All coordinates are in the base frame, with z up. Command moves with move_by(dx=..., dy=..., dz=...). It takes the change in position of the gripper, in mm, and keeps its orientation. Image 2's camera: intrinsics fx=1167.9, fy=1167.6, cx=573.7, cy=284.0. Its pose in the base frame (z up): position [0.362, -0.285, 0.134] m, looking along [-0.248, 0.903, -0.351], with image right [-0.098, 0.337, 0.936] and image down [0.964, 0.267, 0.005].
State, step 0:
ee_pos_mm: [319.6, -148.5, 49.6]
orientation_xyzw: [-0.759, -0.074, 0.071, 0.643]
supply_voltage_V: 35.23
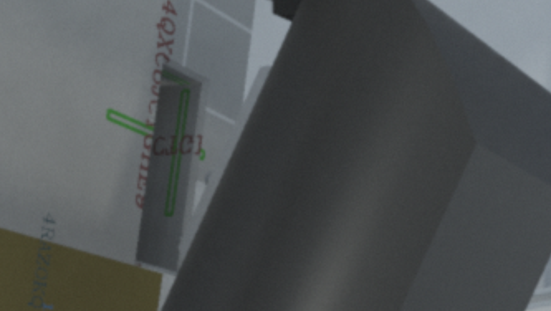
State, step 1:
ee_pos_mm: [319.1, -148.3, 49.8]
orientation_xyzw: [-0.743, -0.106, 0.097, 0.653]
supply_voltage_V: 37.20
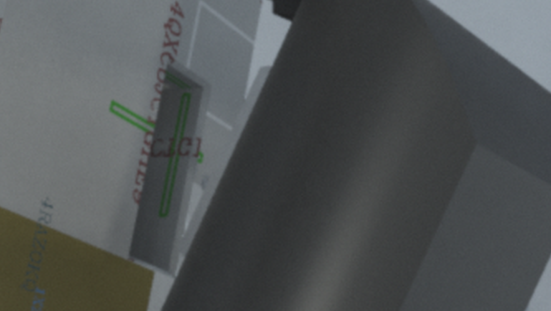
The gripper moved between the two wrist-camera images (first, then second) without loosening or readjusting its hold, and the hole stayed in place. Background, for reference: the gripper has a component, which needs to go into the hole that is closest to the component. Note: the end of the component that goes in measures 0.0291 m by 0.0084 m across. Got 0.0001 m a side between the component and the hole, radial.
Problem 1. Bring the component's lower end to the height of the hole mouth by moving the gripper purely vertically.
move_by(dx=0.0, dy=0.0, dz=-11.4)
